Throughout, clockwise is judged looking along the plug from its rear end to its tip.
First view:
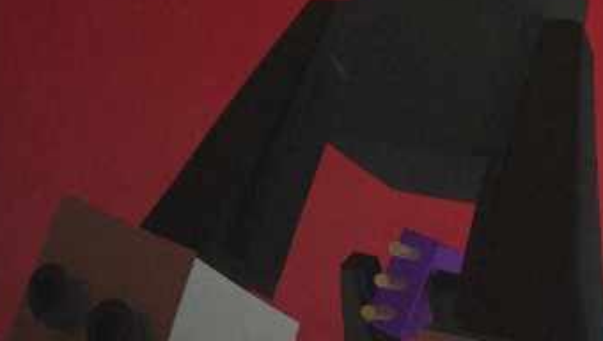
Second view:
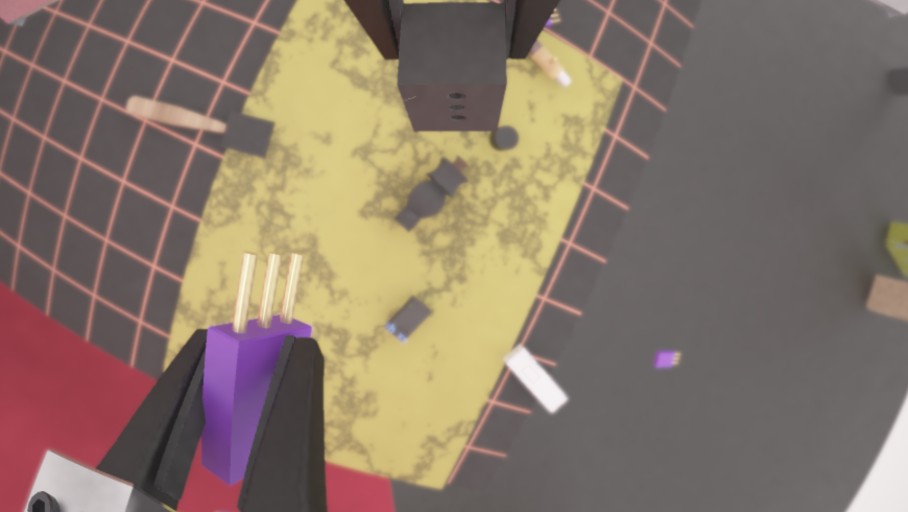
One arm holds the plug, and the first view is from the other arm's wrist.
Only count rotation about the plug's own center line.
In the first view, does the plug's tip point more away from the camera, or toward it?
Toward
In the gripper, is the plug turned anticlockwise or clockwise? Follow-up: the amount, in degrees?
Anticlockwise, 16 degrees
